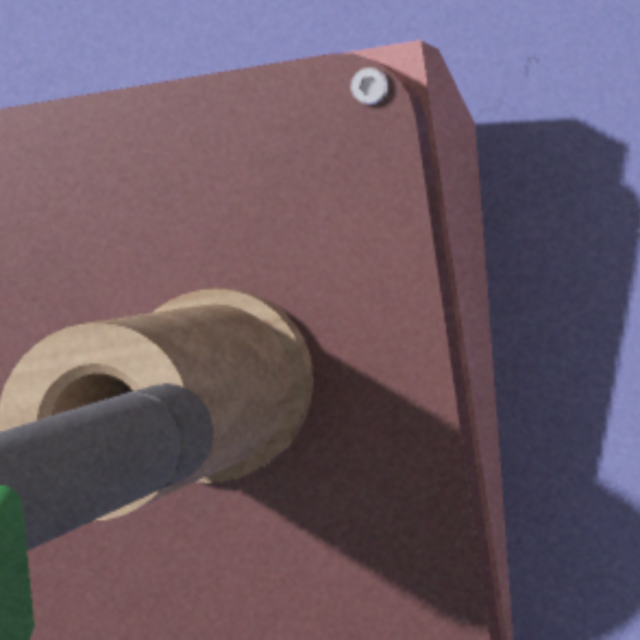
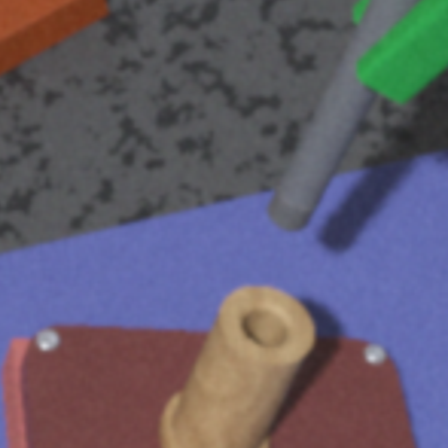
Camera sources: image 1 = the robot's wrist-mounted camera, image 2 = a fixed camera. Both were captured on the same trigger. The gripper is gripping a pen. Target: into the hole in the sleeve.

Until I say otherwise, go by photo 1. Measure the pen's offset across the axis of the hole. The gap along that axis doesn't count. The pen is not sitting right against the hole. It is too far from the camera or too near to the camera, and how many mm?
Too near to the camera, by 14.8 mm.
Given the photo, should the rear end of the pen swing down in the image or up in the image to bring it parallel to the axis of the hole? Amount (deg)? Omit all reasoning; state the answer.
0°
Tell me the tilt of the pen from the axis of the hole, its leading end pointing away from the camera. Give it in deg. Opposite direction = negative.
-2
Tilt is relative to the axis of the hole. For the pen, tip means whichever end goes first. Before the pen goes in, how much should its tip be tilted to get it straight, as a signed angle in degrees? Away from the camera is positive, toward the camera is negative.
+2°
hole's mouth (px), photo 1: (92, 421)
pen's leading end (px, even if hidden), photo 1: (169, 431)
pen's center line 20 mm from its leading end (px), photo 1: (84, 464)
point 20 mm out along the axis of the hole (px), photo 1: (15, 445)
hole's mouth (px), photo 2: (266, 324)
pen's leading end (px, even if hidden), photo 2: (286, 216)
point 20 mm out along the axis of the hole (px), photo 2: (293, 268)
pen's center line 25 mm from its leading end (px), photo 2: (324, 143)
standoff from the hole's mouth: 19.1 mm
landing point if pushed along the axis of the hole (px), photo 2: (261, 270)
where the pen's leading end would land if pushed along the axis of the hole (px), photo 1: (228, 410)
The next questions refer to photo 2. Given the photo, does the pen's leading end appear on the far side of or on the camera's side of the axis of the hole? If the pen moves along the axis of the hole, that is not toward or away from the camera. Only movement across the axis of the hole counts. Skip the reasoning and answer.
far side
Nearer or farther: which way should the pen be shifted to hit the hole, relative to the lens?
Nearer
